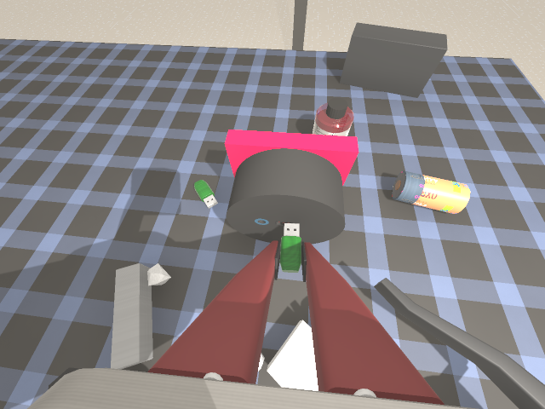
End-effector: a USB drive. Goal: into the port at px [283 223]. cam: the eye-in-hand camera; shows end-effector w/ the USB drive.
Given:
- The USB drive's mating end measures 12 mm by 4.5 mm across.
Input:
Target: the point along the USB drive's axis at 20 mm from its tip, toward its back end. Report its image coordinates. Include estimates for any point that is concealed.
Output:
(291, 248)
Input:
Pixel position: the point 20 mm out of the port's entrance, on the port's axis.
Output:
(282, 246)
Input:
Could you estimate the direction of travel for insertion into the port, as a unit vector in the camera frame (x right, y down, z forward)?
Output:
[0.10, -0.87, 0.48]
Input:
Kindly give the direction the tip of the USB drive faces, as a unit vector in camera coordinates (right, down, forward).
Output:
[0.07, -0.87, 0.49]
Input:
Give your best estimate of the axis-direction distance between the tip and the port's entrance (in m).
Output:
0.0013
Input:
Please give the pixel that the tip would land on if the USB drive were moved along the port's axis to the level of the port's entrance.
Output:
(291, 222)
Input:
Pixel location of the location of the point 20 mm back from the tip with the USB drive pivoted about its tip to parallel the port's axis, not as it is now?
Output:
(290, 248)
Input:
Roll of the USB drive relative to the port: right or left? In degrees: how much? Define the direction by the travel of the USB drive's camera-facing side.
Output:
Hard to tell from this view: probably between 20.0 degrees left and 12.0 degrees right. I'd look again from closer, or from another side.
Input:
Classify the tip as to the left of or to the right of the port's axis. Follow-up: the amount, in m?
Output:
0.0064 m right
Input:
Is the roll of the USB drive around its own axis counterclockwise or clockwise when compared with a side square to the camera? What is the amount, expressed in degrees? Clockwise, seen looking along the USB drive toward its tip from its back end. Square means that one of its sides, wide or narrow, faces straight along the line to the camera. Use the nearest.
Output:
Hard to tell from this view: probably between 25.0 degrees clockwise and 7.0 degrees counterclockwise. A closer look or another angle would help.
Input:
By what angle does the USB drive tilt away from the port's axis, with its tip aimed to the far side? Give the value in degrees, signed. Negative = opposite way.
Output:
0.5
